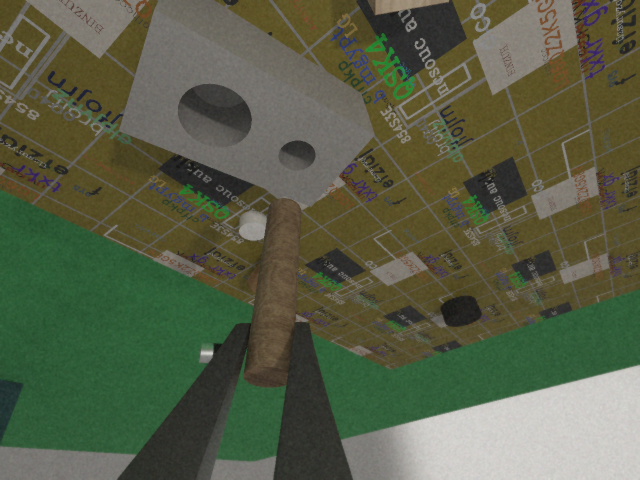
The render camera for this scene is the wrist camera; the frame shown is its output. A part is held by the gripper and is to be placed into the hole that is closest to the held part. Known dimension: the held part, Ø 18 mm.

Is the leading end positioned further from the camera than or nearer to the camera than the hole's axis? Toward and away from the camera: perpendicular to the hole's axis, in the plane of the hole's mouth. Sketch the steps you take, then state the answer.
Leading end at (284, 210), hole at (297, 156)
Gap along the axis ≈ 33.7 mm
Pushed straight in, it lands at (282, 170)
Its miss has a component of 13.1 px further from the camera
Scale that way ≈ 1.34 px/mm
Offset = 13.1 / 1.34 = 9.8 mm
=> Further

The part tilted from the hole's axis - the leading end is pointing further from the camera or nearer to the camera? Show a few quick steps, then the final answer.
If it were straight, the part would be seen about 47° from end-on
It's seen about 41° from end-on
Its tail end leans 47 - 41 = 6° nearer to the camera, so its leading end points further from the camera
=> Further

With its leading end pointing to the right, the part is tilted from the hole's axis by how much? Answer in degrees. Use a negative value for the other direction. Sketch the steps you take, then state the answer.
Leading end at (284, 210)
50 mm back along its center line: (277, 284)
If it were straight, that would be at (289, 290)
The difference has a component of 11.2 px to the left
At about 2.22 px/mm, that's 11.2 / 2.22 = 5.0 mm
Its tail end leans asin(5.0 / 50) = 6° that way, so its leading end points to the right
=> 6

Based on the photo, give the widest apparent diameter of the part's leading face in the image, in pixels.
33 px

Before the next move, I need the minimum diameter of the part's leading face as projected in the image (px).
25 px

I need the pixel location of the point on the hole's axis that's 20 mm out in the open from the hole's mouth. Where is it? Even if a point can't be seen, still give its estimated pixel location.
(299, 179)

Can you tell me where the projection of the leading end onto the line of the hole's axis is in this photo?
(301, 196)

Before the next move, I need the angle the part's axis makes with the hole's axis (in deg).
8°
